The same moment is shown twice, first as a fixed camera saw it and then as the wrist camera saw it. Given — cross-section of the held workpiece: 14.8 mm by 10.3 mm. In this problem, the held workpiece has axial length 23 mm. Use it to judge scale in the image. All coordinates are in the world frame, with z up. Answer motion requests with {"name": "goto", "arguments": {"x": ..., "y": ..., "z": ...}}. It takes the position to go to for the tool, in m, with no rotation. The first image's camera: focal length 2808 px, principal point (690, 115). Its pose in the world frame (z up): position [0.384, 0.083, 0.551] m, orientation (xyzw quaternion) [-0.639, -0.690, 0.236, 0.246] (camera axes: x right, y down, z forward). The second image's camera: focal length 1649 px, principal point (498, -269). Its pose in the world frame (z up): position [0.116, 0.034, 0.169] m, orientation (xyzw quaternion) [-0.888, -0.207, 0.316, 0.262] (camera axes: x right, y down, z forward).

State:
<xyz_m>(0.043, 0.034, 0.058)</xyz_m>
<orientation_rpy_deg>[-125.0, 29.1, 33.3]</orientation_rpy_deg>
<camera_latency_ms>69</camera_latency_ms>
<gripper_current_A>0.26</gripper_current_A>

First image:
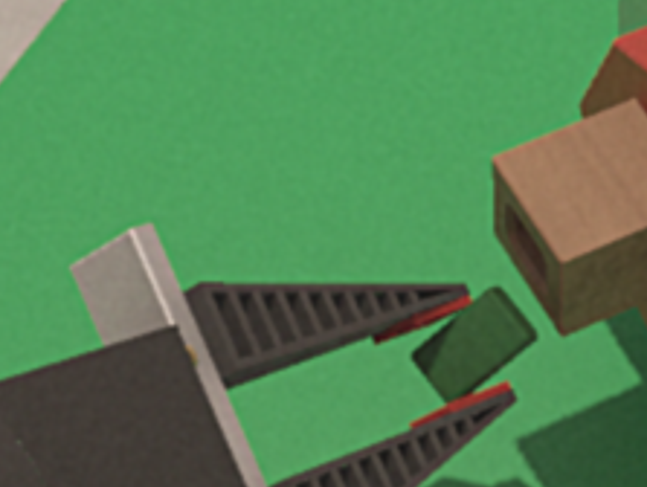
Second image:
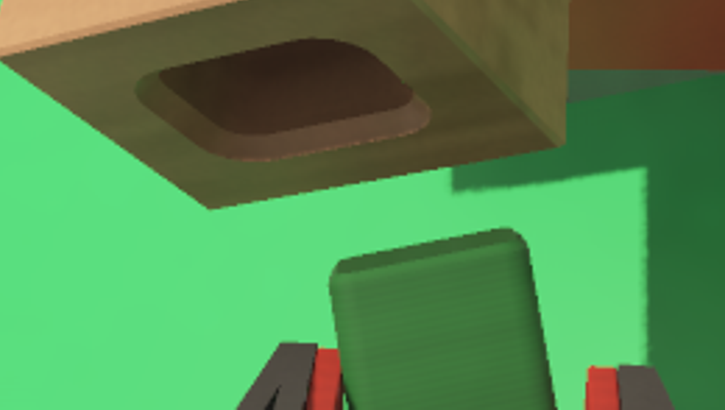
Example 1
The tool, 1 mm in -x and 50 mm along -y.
{"name": "goto", "arguments": {"x": 0.042, "y": -0.016, "z": 0.058}}

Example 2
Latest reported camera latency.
69 ms
